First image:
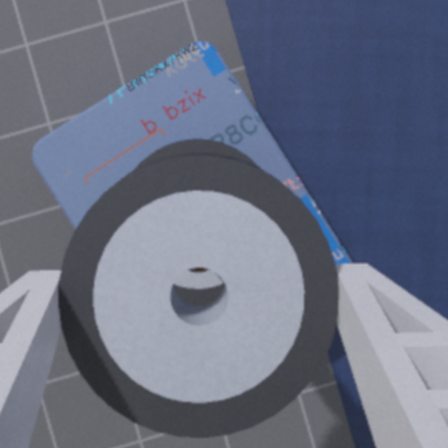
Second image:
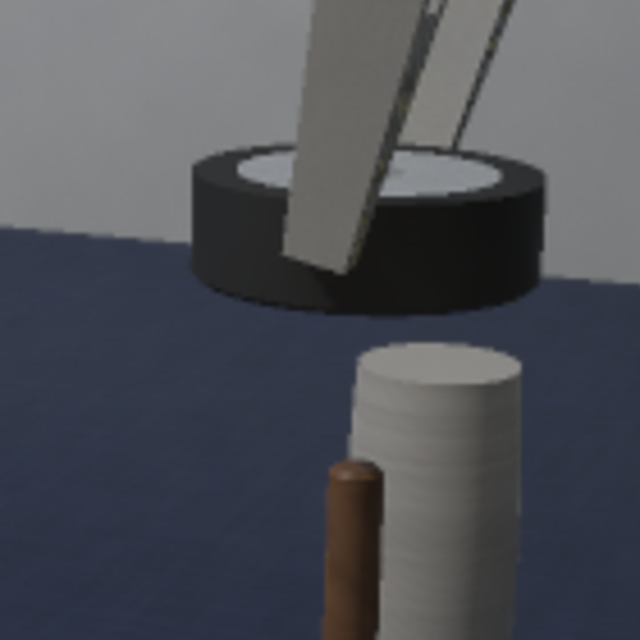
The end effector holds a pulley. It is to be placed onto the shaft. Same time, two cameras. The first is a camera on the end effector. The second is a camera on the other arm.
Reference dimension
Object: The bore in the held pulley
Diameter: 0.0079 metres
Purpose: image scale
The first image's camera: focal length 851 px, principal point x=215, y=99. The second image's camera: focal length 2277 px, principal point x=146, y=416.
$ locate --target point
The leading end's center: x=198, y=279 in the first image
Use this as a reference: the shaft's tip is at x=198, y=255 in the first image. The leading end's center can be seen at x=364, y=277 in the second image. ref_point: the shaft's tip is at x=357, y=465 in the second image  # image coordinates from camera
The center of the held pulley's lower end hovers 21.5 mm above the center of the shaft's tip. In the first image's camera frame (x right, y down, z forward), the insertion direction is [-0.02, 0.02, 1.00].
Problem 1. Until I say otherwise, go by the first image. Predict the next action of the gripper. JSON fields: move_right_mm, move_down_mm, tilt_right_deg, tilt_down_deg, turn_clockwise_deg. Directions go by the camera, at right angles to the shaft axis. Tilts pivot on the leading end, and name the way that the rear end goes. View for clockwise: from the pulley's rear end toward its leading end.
{"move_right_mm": 0.0, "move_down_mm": 0.0, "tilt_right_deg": 0, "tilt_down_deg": 0, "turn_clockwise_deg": 0}
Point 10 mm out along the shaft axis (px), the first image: x=198, y=266
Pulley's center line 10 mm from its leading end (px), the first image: x=199, y=293
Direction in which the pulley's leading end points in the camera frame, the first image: [-0.02, 0.02, 1.00]
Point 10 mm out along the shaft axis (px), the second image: x=360, y=379
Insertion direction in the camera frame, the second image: [-0.01, 0.96, 0.28]
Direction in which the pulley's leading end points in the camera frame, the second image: [-0.01, 0.96, 0.28]
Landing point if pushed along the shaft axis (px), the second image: x=357, y=465
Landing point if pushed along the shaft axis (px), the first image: x=198, y=255
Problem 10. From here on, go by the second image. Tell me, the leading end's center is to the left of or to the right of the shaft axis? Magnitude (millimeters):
0.0 mm
